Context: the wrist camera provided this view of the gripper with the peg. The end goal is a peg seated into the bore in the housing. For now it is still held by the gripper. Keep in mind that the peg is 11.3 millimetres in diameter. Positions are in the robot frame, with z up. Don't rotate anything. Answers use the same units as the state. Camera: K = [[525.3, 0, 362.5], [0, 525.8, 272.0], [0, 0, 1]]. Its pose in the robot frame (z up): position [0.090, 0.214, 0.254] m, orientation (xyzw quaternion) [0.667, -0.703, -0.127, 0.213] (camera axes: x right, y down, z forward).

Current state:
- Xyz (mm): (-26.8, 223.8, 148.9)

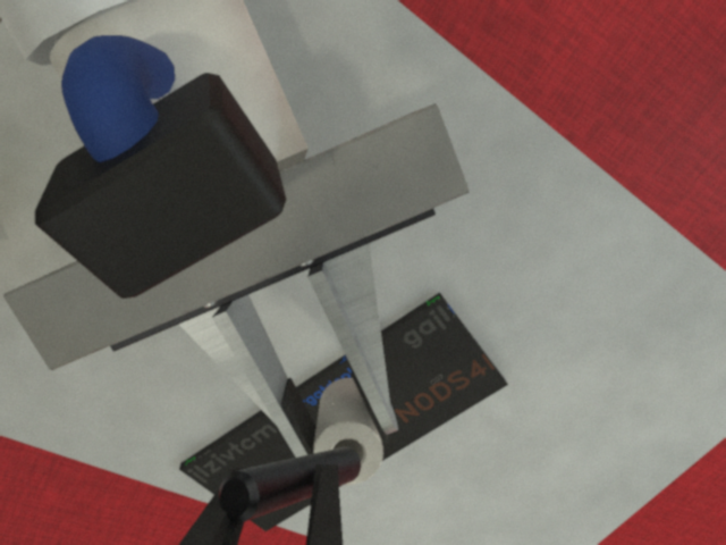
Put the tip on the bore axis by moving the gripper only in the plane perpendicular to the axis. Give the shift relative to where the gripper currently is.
(-4.7, 0.2, 1.3)
